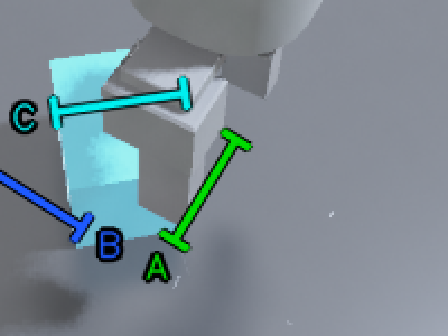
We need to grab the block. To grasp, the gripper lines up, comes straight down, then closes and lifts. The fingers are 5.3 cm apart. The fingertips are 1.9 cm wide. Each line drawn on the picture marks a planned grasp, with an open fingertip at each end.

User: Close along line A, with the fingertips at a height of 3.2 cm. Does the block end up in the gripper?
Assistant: No.
